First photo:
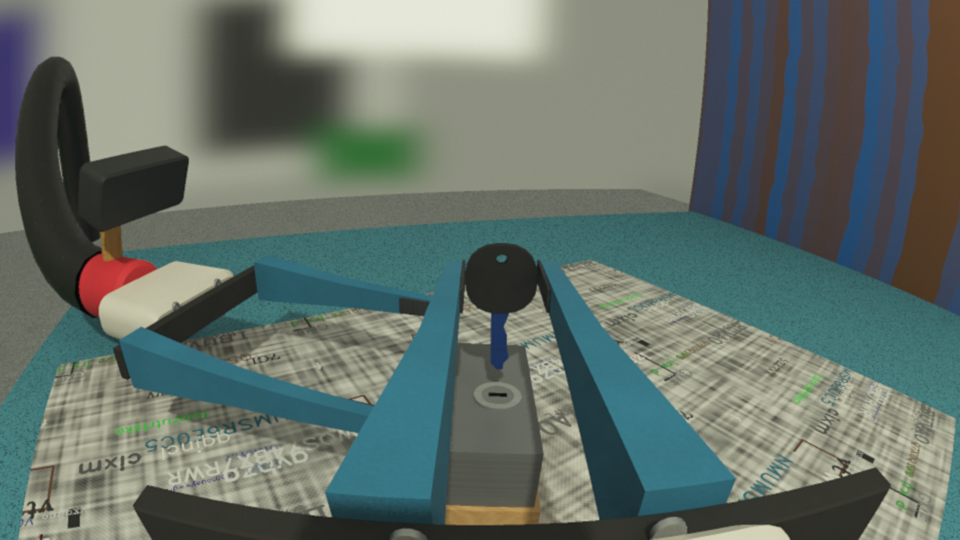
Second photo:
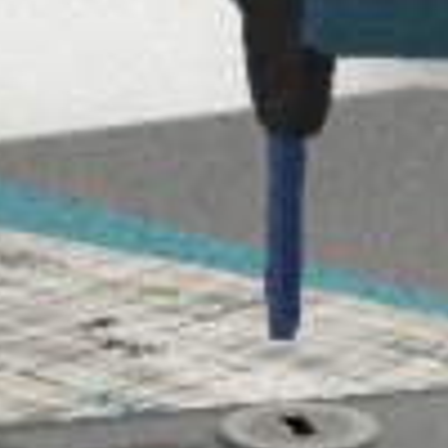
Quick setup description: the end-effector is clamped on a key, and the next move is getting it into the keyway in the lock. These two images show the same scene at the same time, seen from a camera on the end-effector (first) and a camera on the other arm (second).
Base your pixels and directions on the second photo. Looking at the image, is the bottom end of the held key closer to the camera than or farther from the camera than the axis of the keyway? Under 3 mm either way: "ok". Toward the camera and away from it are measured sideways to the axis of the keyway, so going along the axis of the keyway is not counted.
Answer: ok
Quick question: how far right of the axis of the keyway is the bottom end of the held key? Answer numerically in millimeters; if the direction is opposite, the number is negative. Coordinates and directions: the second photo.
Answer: -2
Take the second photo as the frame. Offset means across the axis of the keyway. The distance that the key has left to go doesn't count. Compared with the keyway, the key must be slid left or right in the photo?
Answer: Right
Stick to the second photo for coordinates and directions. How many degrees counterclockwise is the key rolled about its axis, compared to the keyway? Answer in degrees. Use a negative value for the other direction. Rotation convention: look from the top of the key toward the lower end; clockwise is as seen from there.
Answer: 0
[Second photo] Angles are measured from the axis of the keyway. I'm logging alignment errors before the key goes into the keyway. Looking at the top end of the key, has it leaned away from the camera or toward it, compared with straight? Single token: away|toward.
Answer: toward
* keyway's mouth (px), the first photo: (497, 394)
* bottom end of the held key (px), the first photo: (499, 367)
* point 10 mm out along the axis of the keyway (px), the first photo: (499, 374)
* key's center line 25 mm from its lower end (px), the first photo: (500, 311)
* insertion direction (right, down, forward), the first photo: [-0.05, 0.94, 0.34]
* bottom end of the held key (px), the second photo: (280, 337)
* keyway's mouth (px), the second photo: (299, 426)
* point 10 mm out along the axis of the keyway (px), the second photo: (300, 348)
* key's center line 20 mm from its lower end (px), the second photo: (283, 176)
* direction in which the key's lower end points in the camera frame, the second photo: [0.01, 0.92, 0.38]
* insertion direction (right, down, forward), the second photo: [0.02, 0.94, 0.33]
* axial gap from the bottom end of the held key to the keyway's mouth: 12 mm
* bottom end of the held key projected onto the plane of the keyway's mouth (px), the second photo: (280, 427)
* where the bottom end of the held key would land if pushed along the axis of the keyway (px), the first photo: (497, 391)
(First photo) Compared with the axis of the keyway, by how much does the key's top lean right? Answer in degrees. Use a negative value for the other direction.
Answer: -3
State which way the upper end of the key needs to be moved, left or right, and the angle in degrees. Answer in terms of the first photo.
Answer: Right, 3 degrees
